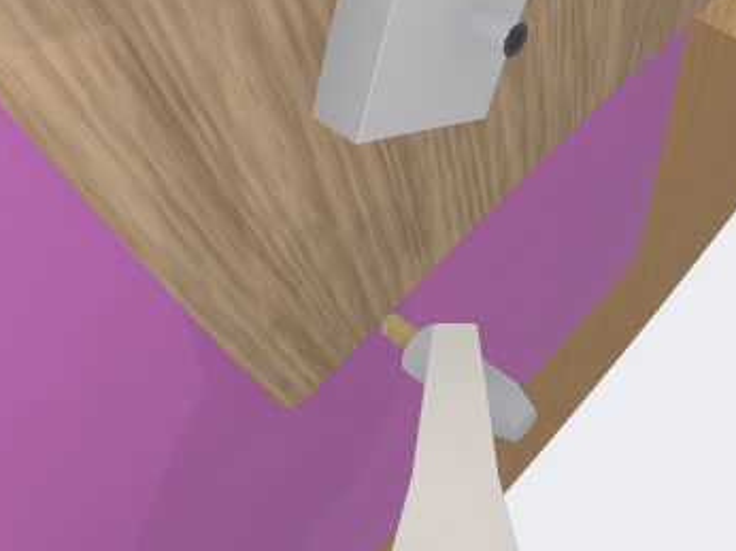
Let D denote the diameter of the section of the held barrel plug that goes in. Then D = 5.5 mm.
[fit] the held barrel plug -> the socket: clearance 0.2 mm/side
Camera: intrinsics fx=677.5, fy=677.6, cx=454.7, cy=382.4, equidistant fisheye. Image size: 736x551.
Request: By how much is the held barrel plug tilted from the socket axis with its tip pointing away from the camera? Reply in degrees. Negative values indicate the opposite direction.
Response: 3
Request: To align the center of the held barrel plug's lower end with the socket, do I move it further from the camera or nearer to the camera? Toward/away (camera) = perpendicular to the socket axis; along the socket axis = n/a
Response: further
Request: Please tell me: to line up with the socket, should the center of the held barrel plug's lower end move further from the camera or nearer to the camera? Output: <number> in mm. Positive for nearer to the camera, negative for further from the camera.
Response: -11.2
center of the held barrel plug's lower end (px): (386, 321)
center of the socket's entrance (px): (515, 39)
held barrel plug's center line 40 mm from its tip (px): (522, 424)
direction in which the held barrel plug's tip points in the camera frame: [-0.74, -0.56, 0.37]
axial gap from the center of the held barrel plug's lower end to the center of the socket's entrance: 17.4 mm
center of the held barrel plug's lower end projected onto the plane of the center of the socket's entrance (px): (335, 281)
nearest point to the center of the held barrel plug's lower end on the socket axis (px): (573, 68)
